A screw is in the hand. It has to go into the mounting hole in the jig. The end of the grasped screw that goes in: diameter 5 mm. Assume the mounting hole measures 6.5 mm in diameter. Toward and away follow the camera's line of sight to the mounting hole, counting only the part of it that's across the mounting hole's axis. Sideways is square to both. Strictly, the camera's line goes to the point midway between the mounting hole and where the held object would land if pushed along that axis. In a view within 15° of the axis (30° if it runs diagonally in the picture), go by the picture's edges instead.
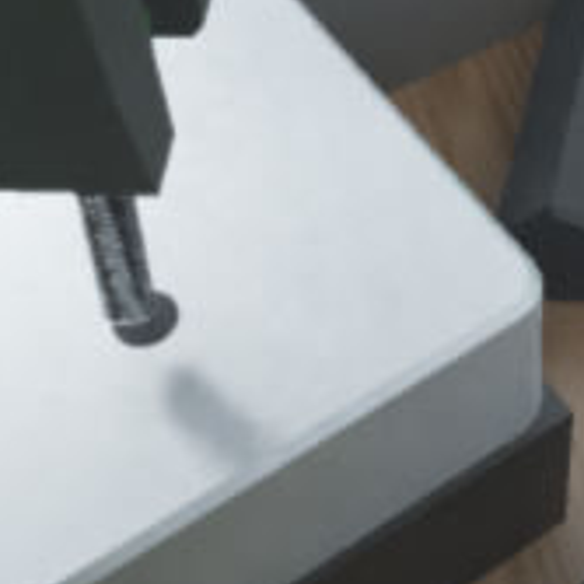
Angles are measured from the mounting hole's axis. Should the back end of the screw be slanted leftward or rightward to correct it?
It should be slanted leftward.

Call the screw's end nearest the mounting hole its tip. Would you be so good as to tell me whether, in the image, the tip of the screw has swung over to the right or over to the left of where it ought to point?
It has swung 11.3° over to the left.

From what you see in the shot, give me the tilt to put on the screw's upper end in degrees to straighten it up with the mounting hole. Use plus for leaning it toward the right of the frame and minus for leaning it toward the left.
-11.3°

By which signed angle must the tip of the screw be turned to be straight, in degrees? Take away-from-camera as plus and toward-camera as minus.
+15.1°

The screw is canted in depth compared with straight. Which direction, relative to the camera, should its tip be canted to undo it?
Away from the camera

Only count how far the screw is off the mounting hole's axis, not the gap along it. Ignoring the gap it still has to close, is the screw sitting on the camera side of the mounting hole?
Yes

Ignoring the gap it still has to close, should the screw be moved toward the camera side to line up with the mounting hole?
No

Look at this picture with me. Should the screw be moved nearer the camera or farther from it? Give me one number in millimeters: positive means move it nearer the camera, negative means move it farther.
-1.9 mm

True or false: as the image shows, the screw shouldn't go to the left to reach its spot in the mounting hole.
True

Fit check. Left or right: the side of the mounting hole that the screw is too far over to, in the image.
Left
